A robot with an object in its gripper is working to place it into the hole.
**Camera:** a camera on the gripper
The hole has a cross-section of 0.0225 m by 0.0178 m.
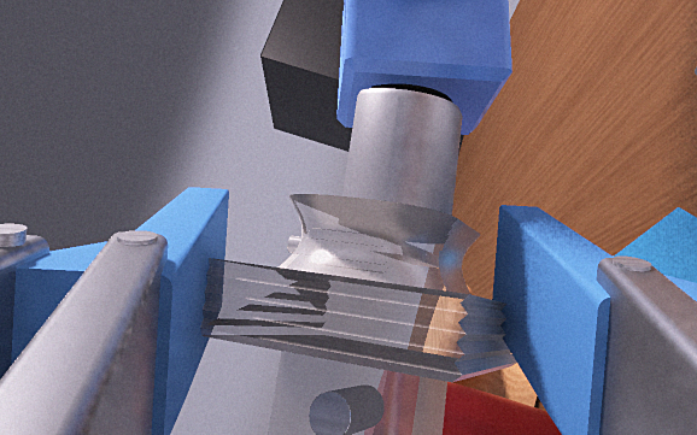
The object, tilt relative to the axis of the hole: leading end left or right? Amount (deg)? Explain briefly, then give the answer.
Leading end at (405, 105)
50 mm back along its center line: (367, 389)
If it were straight, that would be at (400, 394)
The difference has a component of 33.5 px left
At about 6.09 px/mm, that's 33.5 / 6.09 = 5.5 mm
Its back end leans asin(5.5 / 50) = 6° that way, so its leading end points right
Answer: Right, 6°
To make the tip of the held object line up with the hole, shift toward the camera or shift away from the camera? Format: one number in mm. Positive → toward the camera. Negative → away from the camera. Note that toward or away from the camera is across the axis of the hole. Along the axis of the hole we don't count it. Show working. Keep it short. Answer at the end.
Leading end at (405, 105), hole at (399, 105)
Gap along the axis ≈ 4.9 mm
Pushed straight in, it lands at (405, 81)
Its miss has a component of 24.1 px toward the camera
Scale that way ≈ 1.96 px/mm
Offset = 24.1 / 1.96 = 12.3 mm
Answer: -12.3
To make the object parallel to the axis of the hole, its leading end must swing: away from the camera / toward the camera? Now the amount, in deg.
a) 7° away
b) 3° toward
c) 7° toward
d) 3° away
a
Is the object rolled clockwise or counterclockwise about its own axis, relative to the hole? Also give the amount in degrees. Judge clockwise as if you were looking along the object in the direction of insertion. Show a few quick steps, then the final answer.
Across its leading end, its midline runs from (364, 103) to (447, 107)
Matched to the hole, that would run from (362, 98) to (447, 111)
So it's rolled about 23° counterclockwise
Answer: Counterclockwise, 23°
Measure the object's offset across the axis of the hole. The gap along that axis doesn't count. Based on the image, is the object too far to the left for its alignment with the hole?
No
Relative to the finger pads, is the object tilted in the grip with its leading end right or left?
Right
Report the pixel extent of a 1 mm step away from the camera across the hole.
1.8
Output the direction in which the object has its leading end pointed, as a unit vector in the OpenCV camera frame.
[0.14, -0.95, 0.29]
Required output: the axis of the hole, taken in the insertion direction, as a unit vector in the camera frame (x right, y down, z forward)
[0.04, -0.91, 0.42]
